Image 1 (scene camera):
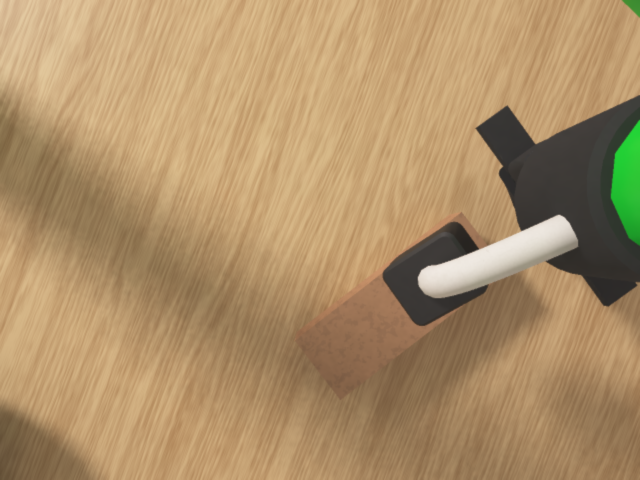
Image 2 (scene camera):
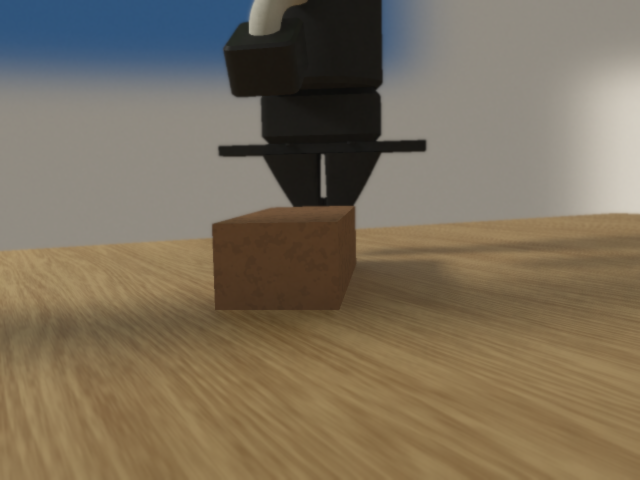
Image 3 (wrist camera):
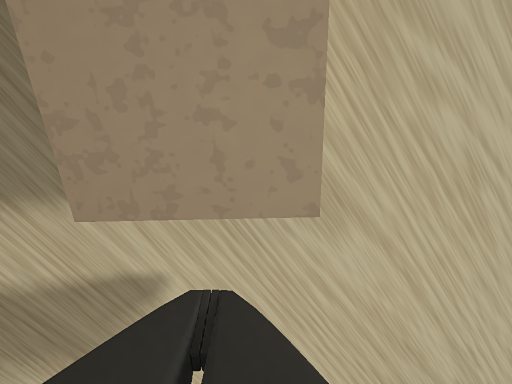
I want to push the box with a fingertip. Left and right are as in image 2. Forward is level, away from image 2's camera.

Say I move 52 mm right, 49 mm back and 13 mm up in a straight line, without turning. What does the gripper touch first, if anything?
Nothing
